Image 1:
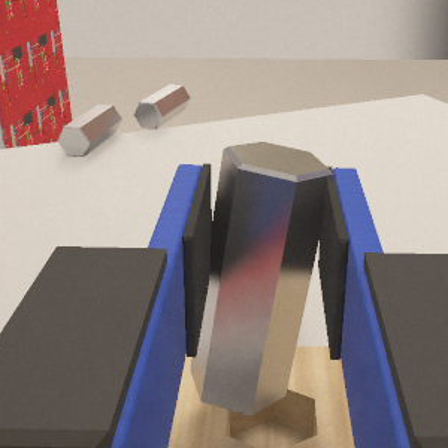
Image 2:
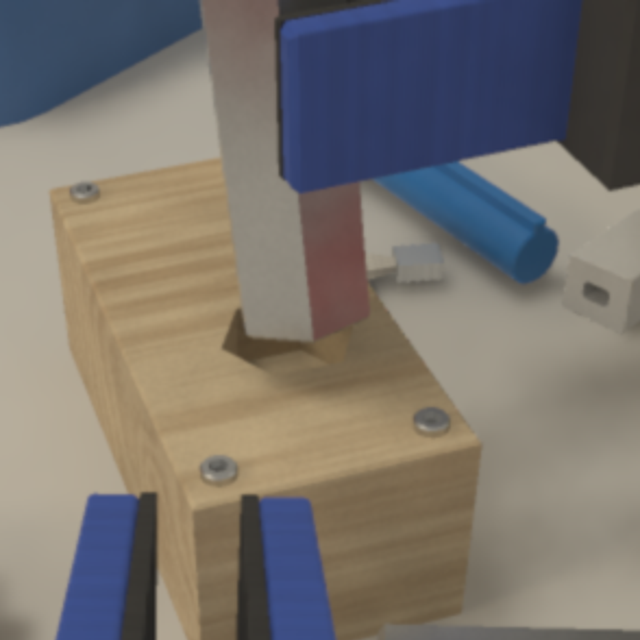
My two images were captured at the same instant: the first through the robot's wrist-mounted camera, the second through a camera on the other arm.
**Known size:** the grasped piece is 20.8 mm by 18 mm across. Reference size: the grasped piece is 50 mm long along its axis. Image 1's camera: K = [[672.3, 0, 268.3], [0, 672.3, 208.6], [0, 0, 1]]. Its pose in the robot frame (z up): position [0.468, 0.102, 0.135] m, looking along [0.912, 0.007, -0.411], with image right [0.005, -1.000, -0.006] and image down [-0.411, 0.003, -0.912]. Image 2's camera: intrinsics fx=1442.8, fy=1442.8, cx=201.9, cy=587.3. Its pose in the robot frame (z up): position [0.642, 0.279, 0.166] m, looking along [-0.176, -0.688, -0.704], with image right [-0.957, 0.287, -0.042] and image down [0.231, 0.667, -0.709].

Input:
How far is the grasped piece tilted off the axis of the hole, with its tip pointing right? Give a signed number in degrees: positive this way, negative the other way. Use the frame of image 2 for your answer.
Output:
6
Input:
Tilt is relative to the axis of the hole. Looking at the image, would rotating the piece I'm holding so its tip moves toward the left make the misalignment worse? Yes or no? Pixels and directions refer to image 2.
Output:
No
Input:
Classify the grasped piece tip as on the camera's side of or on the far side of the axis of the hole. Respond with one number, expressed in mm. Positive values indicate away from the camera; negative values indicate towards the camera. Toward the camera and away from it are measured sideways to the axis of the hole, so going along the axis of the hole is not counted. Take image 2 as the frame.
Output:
-7
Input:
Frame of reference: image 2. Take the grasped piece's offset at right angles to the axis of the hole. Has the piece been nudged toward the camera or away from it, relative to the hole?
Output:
Toward it
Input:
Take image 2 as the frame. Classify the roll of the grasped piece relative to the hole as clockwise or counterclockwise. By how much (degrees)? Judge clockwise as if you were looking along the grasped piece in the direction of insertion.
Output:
Counterclockwise, 18°
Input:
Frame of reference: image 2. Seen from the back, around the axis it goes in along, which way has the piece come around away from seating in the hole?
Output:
Counterclockwise
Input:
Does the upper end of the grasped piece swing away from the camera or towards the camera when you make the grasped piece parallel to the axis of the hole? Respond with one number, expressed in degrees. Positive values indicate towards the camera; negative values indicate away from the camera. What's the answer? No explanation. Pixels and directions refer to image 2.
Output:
8
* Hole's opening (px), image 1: (271, 416)
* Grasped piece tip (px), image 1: (236, 385)
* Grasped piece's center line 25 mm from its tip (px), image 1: (255, 280)
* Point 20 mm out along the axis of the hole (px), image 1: (271, 338)
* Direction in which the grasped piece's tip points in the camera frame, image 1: [-0.17, 0.92, 0.36]
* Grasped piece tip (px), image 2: (304, 315)
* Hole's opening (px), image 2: (288, 334)
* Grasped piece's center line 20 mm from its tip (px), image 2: (290, 185)
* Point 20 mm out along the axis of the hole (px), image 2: (288, 220)
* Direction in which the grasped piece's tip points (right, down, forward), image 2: [0.14, 0.80, 0.58]
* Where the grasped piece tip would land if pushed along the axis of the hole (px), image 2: (304, 360)
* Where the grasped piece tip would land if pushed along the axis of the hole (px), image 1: (237, 416)
